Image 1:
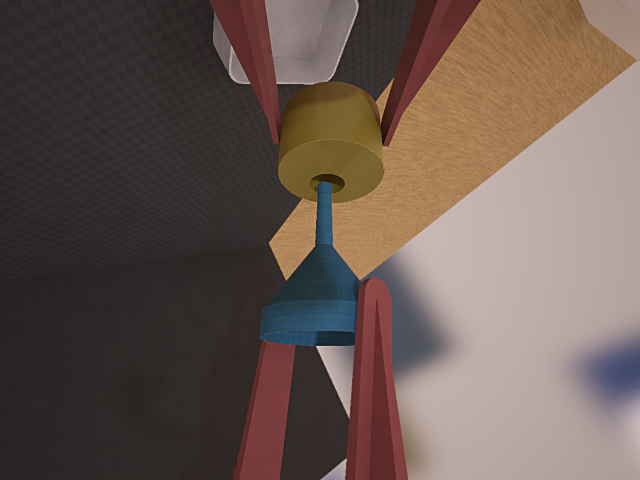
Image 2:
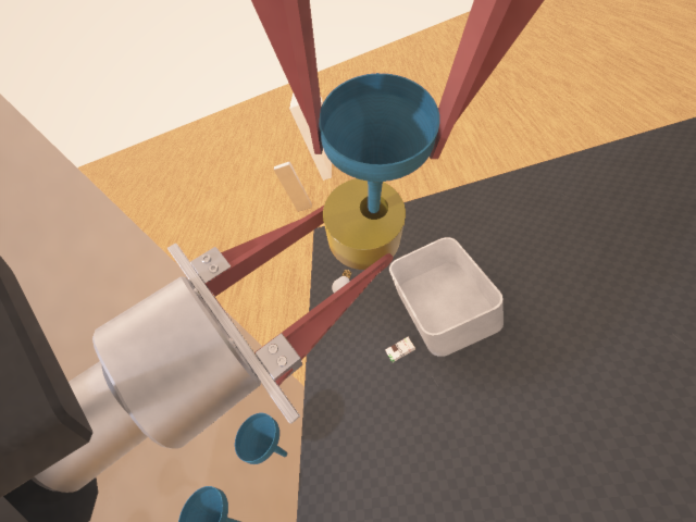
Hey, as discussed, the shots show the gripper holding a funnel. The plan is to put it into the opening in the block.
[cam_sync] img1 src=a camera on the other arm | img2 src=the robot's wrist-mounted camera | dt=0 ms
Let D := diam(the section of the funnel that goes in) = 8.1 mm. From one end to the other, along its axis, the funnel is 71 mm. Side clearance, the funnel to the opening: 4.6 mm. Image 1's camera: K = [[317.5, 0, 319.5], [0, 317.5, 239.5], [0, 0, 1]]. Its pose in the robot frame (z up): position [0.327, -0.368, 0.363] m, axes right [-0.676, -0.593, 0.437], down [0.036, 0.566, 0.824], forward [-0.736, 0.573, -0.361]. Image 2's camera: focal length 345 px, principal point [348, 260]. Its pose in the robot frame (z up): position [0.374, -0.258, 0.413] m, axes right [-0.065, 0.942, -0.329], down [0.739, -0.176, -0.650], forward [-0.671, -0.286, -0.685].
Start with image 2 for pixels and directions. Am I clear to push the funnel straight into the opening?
Yes. It's lined up and straight, so slide it straight in.
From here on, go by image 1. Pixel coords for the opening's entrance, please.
[327, 184]
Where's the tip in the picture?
[324, 185]
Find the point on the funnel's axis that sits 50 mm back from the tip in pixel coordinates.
[323, 286]
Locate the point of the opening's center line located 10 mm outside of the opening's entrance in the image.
[326, 202]
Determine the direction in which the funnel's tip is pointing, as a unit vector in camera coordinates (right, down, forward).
[0.02, -0.91, 0.41]
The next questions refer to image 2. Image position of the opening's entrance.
[374, 207]
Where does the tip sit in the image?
[373, 208]
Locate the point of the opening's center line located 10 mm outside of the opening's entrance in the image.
[374, 198]
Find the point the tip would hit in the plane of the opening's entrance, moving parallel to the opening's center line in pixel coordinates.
[373, 209]
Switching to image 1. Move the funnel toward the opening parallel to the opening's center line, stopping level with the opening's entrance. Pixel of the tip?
[324, 182]
